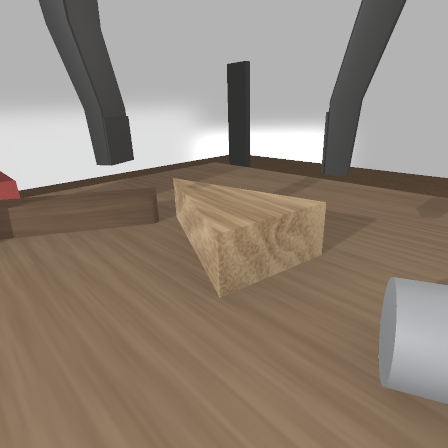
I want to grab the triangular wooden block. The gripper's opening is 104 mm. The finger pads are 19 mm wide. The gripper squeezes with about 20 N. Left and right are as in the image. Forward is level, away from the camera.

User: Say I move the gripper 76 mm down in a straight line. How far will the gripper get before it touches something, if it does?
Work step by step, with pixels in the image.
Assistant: Path of the gripper's tip: (211, 165) to (217, 298)
Height above the table: 58 mm to -18 mm
After 58 mm, a finger hits the table at (145, 251).
Answer: About 58 mm
